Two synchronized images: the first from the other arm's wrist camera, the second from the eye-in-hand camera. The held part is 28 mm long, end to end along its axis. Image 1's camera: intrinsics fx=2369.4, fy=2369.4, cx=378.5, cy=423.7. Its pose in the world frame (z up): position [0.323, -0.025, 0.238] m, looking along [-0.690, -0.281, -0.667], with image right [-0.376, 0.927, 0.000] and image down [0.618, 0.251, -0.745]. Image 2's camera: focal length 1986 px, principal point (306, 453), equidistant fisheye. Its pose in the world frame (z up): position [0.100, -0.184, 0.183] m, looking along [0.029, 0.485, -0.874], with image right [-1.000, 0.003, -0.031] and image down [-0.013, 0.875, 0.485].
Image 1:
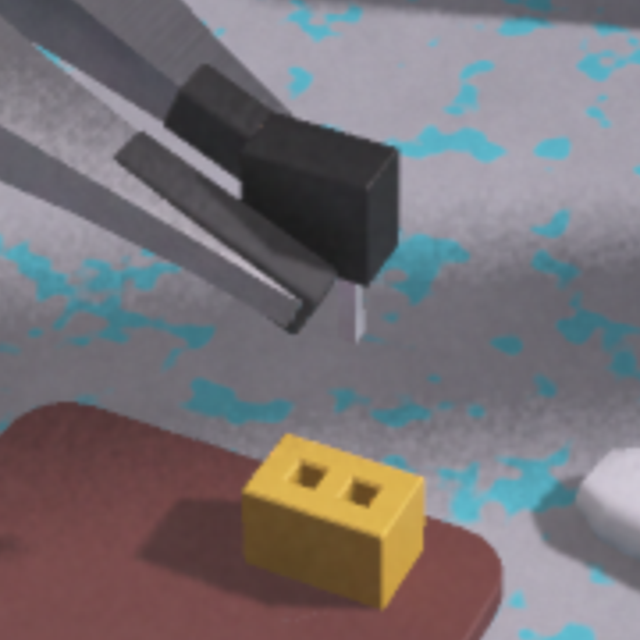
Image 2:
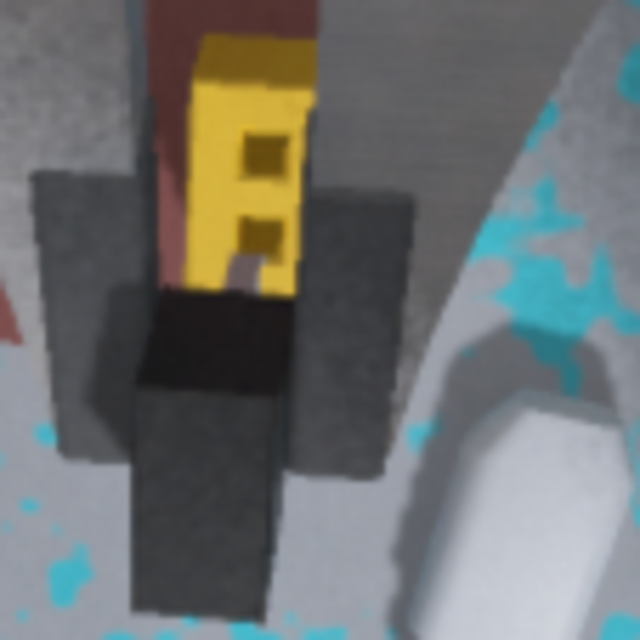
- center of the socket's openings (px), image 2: (261, 198)
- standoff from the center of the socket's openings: 27.0 mm
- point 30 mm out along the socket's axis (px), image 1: (330, 309)
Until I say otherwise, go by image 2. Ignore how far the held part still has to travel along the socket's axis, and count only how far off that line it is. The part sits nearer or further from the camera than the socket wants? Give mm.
Nearer, 1.0 mm.
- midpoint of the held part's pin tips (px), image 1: (322, 326)
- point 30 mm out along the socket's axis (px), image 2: (241, 346)
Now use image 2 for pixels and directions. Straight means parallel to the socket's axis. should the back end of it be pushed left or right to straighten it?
right
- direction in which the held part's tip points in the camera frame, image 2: [0.07, -0.50, 0.86]
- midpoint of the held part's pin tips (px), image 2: (243, 316)
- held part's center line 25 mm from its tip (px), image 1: (319, 170)
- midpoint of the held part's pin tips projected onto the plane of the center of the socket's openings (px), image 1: (326, 480)
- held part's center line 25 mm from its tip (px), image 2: (206, 485)
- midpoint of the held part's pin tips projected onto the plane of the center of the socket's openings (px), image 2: (261, 187)
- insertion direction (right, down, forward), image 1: [0.00, 0.75, 0.67]
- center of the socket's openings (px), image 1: (333, 482)
